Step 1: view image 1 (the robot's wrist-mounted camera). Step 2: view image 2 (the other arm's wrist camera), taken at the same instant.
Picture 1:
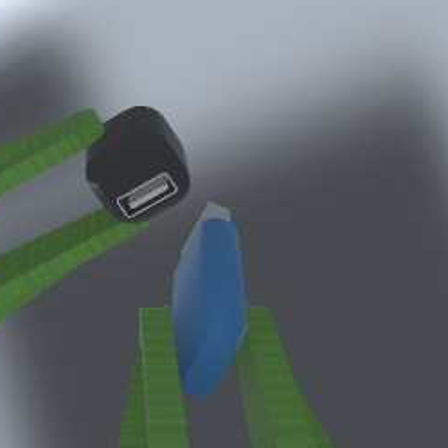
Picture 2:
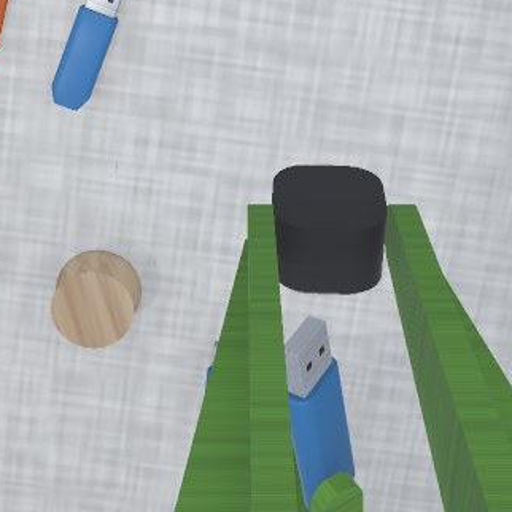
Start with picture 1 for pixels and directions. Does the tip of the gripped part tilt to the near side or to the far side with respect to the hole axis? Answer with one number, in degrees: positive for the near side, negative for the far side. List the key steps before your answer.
Tip at (205, 231)
50 mm back along its center line: (207, 360)
If it were straight, that would be at (241, 401)
The difference has a component of 42.1 px to the near side
At about 5.52 px/mm, that's 42.1 / 5.52 = 7.6 mm
Its tail end leans asin(7.6 / 50) = 9° that way, so its tip points to the far side
Final answer: -9
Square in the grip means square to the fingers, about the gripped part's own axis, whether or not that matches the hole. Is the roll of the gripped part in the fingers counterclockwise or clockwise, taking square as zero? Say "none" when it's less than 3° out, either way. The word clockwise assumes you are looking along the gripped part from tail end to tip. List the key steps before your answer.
Across its tip, its midline runs from (194, 226) to (215, 236)
Square in the fingers, that would run from (193, 230) to (217, 231)
So it's rolled about 25° clockwise
Final answer: clockwise
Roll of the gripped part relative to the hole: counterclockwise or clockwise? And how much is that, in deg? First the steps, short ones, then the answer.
Across its tip, its midline runs from (194, 226) to (215, 236)
Matched to the hole, that would run from (199, 221) to (211, 240)
So it's rolled about 32° counterclockwise
Final answer: 32° counterclockwise
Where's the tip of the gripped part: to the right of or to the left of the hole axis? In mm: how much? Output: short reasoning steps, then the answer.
Tip at (205, 231), hole at (146, 195)
Gap along the axis ≈ 28.1 mm
Pushed straight in, it lands at (191, 166)
Its miss has a component of 48.9 px right
Scale that way ≈ 4.55 px/mm
Offset = 48.9 / 4.55 = 10.7 mm
Final answer: 10.7 mm right
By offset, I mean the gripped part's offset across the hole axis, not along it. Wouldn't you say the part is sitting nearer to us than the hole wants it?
Yes
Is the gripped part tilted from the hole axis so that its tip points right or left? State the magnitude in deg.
4° right
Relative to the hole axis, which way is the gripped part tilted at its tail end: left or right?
left
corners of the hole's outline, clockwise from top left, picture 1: (117, 200), (165, 173), (176, 190), (129, 216)
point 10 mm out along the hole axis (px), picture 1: (149, 217)
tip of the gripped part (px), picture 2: (303, 334)
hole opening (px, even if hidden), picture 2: (305, 265)
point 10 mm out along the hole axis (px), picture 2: (303, 306)
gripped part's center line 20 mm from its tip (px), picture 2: (315, 403)
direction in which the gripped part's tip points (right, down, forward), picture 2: [-0.17, -0.90, -0.40]
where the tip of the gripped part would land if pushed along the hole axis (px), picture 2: (307, 227)
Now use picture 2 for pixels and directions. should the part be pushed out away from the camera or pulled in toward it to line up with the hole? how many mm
pulled in toward the camera, 12.0 mm
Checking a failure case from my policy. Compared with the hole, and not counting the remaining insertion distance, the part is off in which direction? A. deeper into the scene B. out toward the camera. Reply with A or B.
A
